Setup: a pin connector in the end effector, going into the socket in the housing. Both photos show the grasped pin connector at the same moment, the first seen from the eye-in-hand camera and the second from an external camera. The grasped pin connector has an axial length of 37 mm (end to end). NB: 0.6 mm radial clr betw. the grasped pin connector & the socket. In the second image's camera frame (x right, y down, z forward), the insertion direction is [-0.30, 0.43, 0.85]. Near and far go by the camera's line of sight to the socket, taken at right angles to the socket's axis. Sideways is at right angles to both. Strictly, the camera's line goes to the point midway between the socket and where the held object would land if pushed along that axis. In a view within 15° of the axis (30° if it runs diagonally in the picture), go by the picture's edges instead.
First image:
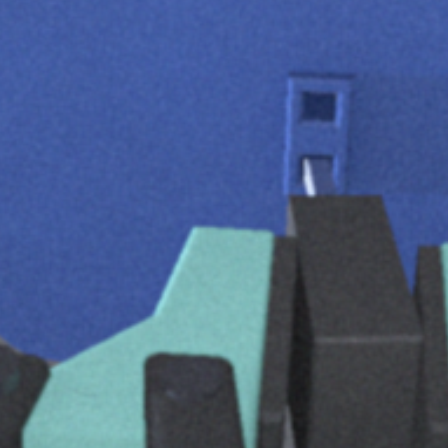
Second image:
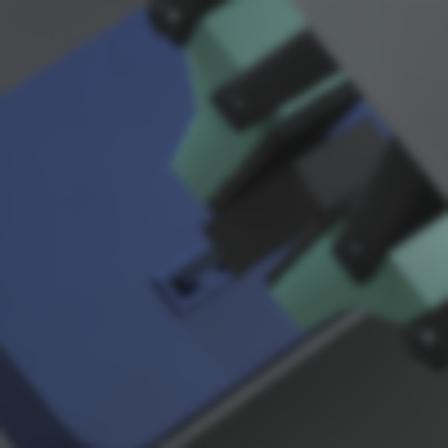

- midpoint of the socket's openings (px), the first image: (318, 140)
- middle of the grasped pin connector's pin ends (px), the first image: (315, 202)
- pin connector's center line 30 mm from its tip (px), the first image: (352, 377)
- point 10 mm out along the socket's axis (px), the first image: (315, 193)
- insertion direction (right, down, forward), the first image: [0.01, -0.42, 0.91]
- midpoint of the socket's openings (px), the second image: (203, 271)
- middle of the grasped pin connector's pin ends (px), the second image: (205, 263)
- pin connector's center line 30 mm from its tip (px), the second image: (322, 183)
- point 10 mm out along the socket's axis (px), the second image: (231, 241)
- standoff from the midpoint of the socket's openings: 6.7 mm
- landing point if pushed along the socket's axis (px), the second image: (187, 282)
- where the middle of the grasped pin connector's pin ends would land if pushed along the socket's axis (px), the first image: (316, 167)

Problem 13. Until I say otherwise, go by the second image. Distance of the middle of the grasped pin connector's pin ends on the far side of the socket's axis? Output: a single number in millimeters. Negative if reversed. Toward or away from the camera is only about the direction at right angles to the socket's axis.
-3.5

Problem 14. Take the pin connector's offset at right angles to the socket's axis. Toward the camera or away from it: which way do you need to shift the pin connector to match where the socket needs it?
Away

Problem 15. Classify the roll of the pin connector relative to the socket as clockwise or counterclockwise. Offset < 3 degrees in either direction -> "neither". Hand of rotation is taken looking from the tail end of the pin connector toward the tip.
neither

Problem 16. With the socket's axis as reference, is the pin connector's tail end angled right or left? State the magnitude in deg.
right, 9 degrees

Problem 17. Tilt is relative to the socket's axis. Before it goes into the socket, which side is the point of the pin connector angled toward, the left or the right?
It's angled toward the left.
